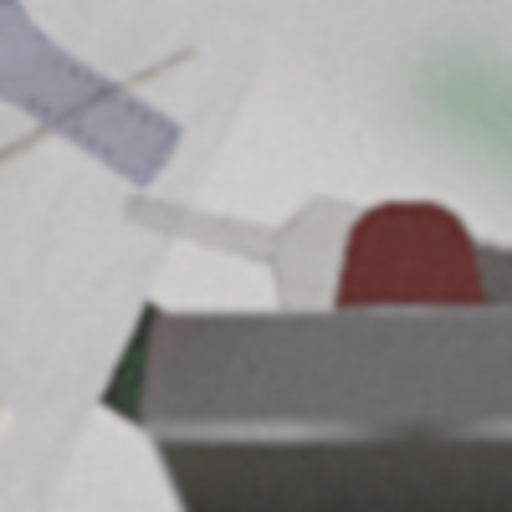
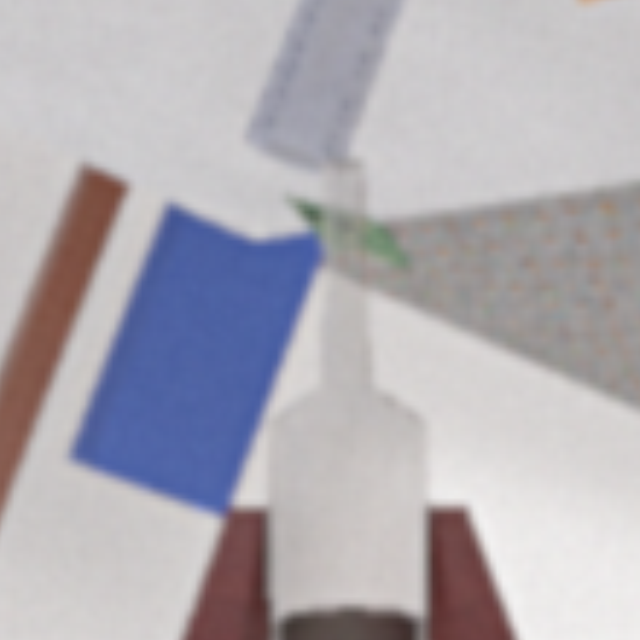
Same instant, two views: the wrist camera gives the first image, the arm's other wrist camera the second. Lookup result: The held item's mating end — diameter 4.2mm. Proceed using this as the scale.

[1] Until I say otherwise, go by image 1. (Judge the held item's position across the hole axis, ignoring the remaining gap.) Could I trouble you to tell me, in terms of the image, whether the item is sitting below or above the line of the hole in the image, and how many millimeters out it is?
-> Below, 7.1 mm
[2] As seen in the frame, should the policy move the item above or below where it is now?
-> Above
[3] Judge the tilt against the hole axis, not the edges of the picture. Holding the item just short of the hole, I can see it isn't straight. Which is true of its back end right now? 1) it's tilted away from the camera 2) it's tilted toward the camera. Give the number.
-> 2
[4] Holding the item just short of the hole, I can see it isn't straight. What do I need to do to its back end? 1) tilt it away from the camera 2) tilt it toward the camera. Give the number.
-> 1
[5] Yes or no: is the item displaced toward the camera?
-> Yes
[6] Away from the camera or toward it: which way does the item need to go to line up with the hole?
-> away
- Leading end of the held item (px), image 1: (128, 207)
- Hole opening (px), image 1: (161, 156)
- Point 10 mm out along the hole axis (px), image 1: (229, 200)
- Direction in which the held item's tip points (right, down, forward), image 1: [-0.95, -0.24, 0.21]
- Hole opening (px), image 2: (292, 155)
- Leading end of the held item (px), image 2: (344, 162)
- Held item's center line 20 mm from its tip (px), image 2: (346, 408)
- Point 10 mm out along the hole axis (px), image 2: (253, 256)
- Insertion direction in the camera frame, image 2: [0.34, -0.92, 0.22]
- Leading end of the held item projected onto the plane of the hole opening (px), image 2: (353, 137)
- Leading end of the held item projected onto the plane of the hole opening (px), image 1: (112, 197)
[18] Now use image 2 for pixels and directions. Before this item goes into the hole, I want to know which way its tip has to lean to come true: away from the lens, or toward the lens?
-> Away from the lens
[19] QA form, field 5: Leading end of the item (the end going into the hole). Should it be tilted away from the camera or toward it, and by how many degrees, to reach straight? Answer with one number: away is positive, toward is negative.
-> 6°
